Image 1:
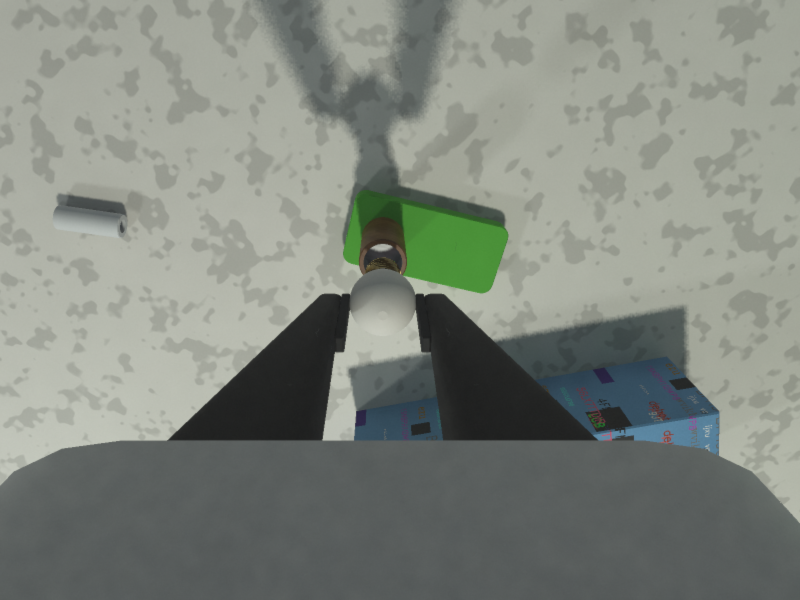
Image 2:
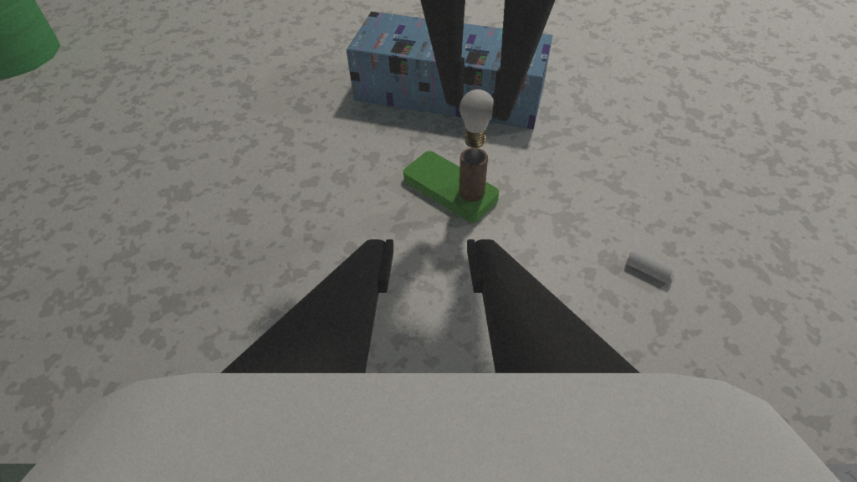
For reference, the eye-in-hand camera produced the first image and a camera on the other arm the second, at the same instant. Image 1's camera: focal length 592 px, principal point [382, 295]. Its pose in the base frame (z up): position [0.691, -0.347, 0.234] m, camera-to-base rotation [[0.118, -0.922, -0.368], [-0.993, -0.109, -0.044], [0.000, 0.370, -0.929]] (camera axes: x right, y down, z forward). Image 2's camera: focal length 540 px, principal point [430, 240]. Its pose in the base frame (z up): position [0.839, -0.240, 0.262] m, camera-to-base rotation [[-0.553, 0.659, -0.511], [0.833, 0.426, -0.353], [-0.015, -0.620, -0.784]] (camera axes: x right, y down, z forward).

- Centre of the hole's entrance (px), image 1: [382, 262]
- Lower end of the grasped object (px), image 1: [382, 273]
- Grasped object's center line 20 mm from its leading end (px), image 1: [382, 296]
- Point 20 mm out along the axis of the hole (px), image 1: [382, 283]
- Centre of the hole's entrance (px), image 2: [474, 156]
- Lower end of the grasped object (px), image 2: [475, 142]
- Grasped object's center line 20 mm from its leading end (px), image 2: [476, 114]
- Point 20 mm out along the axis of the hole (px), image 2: [475, 130]
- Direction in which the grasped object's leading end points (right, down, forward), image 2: [0.02, 0.62, 0.78]
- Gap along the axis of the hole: 11.6 mm
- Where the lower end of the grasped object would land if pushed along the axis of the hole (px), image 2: [474, 156]
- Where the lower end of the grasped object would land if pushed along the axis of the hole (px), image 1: [382, 262]
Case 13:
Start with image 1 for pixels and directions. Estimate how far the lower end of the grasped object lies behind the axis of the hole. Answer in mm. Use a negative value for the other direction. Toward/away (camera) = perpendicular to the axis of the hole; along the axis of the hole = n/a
-0.1
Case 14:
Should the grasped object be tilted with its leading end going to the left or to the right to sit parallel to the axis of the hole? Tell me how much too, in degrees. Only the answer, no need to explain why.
0 degrees
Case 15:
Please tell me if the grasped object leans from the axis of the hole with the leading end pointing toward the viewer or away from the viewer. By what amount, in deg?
0 degrees
